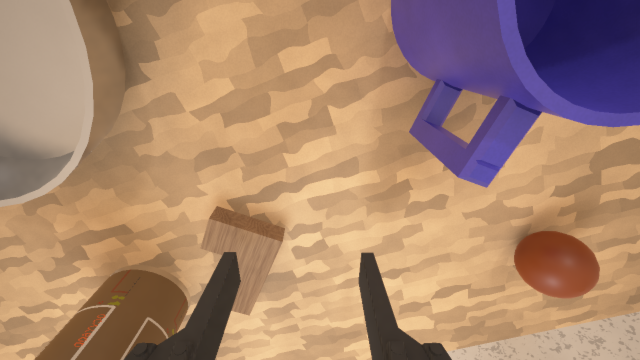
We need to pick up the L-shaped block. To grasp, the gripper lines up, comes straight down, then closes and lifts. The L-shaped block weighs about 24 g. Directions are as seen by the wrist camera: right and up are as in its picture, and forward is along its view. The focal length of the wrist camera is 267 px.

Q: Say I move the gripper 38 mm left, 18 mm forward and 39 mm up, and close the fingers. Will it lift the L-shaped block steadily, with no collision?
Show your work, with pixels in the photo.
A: Open fingertips: [189, 199] and [298, 200]
Their height above the table: 4 mm
Way in: clear.
The fingers overlap it by 12 mm from their tips.
They meet a corner or a slope.
That's too steep for friction to hold.
Answer: No.

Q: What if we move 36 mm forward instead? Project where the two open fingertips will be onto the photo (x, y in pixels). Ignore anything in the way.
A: [253, 251] and [352, 251]

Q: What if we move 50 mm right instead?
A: [322, 267] and [443, 267]
